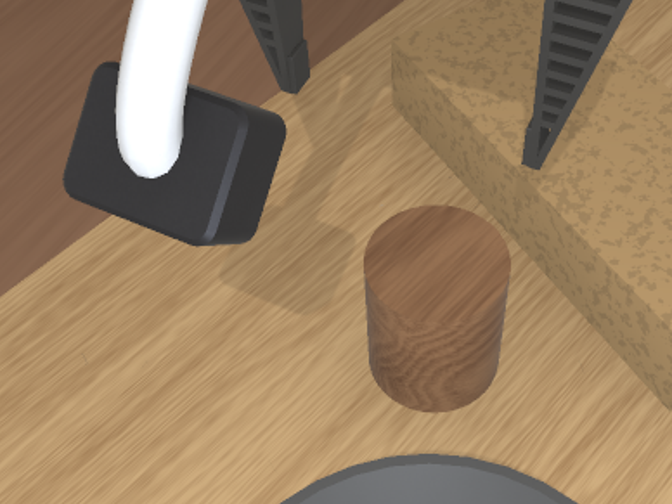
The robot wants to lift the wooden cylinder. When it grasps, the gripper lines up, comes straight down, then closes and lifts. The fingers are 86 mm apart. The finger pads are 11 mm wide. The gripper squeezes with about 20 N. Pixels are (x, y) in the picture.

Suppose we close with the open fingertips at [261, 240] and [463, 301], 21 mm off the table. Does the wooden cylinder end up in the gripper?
No
